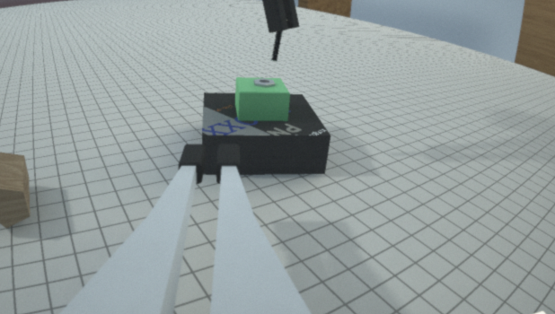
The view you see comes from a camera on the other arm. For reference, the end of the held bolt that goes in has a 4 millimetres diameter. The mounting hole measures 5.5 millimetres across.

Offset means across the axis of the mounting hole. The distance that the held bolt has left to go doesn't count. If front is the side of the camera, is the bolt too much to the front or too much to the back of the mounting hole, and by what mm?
Too much to the front, 4.0 mm.

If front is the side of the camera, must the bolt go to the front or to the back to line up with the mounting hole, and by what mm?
To the back, 4.0 mm.

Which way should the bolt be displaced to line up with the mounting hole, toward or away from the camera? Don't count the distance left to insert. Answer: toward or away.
away

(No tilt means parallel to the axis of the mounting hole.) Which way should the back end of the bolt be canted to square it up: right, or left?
It should be canted left.

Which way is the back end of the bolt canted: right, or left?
It's canted right.

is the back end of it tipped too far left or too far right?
right

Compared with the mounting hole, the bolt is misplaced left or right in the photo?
Right

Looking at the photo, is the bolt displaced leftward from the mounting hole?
No

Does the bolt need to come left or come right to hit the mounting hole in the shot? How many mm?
Left, 4.3 mm
